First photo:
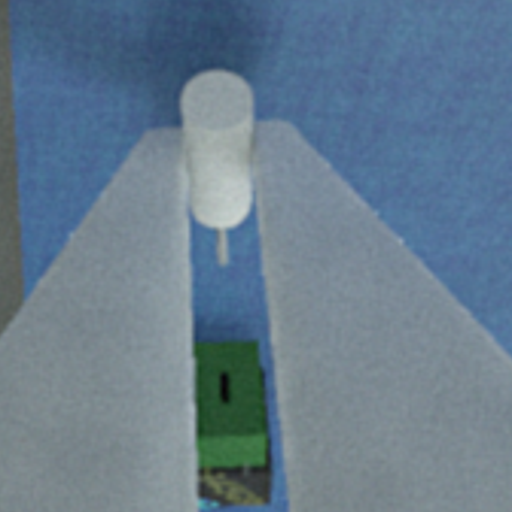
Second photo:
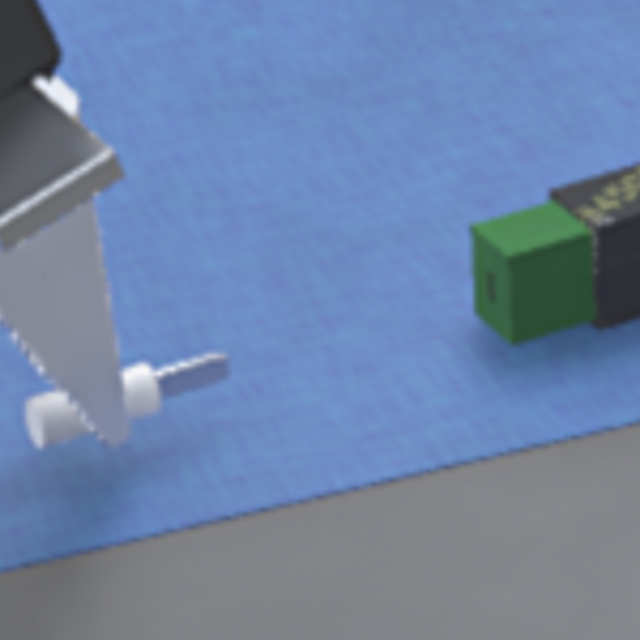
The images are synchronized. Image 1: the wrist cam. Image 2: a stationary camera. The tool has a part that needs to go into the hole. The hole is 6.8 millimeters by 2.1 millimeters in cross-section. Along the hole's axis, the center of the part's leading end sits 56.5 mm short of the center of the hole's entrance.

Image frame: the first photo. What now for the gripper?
It's lined up and straight, so guide it straight in.
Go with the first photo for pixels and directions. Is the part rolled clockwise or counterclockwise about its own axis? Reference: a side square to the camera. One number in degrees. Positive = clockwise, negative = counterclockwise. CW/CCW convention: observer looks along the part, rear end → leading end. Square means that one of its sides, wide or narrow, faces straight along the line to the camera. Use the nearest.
-2
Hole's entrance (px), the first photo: x=224, y=387
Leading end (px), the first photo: x=221, y=253
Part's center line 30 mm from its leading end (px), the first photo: x=218, y=142
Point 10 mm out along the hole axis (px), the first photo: x=224, y=368
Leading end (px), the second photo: x=227, y=365
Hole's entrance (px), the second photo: x=491, y=285
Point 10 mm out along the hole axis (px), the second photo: x=445, y=299
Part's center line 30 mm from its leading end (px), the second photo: x=79, y=410
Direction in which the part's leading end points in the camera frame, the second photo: [0.87, -0.24, 0.43]
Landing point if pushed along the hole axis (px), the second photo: x=490, y=284
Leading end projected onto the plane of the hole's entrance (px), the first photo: x=224, y=388
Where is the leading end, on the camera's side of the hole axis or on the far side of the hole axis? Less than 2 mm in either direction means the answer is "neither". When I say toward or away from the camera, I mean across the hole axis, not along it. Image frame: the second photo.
neither
